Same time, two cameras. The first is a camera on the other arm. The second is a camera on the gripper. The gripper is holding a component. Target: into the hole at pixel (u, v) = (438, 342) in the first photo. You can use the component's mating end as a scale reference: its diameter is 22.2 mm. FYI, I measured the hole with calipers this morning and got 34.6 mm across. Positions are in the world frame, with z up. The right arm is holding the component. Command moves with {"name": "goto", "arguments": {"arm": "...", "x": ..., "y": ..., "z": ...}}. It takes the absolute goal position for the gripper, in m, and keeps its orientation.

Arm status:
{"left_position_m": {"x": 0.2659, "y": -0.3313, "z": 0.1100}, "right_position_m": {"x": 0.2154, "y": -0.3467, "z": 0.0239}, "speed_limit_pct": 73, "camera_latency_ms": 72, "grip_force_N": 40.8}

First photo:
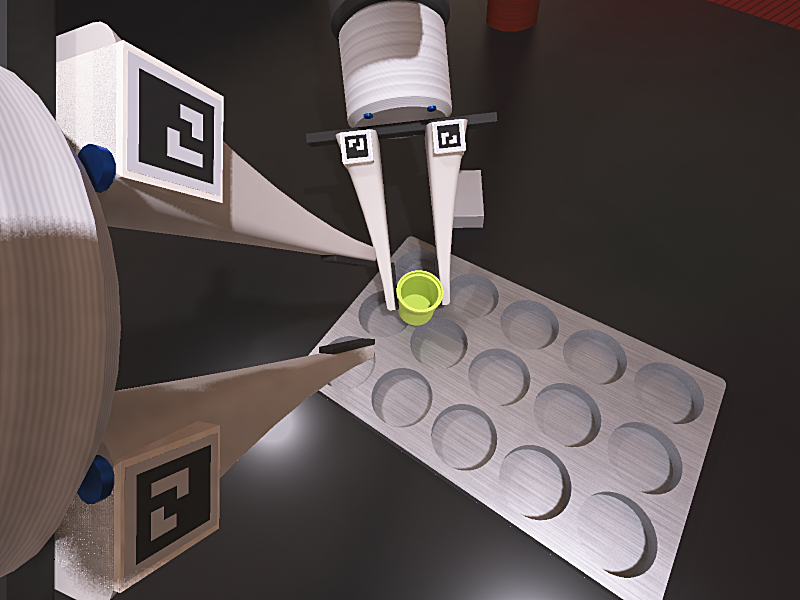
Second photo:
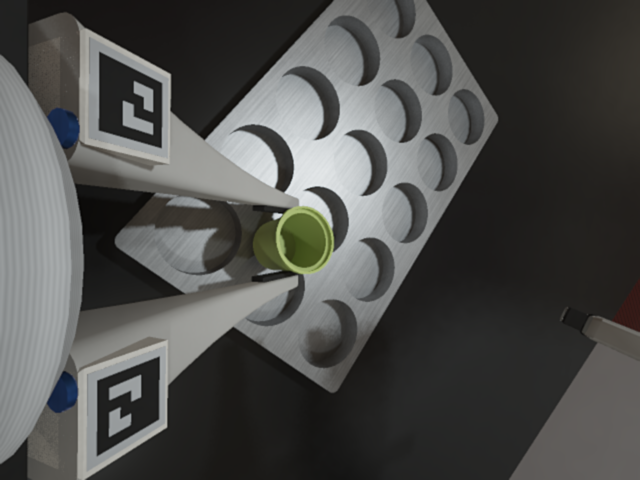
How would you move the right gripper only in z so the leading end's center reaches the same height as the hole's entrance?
{"name": "goto", "arguments": {"arm": "right", "x": 0.2154, "y": -0.3467, "z": 0.0217}}

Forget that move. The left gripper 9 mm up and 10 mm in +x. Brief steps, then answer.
Now at {"x": 0.2659, "y": -0.3313, "z": 0.1100}
Move by {"x": 0.0100, "y": 0.0000, "z": 0.0090}
x: 0.2659 + 0.0100 = 0.2759
y: -0.3313 + 0.0000 = -0.3313
z: 0.1100 + 0.0090 = 0.1190
Answer: {"name": "goto", "arguments": {"arm": "left", "x": 0.2759, "y": -0.3313, "z": 0.1190}}

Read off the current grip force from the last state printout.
40.8 N
